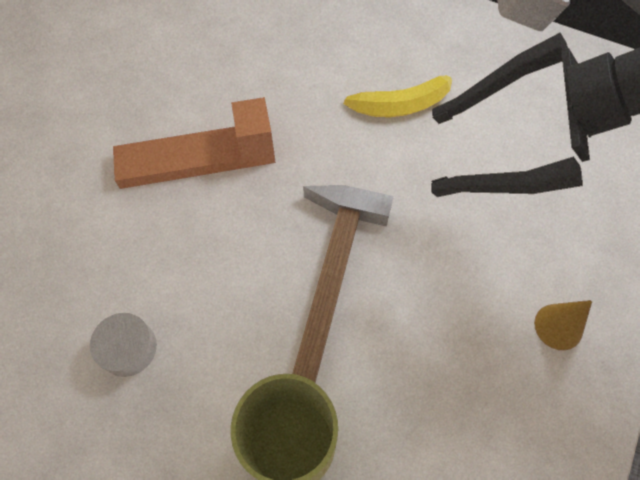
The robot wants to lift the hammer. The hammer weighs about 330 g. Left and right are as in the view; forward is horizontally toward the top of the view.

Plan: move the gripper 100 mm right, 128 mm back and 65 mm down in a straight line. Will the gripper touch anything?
No.
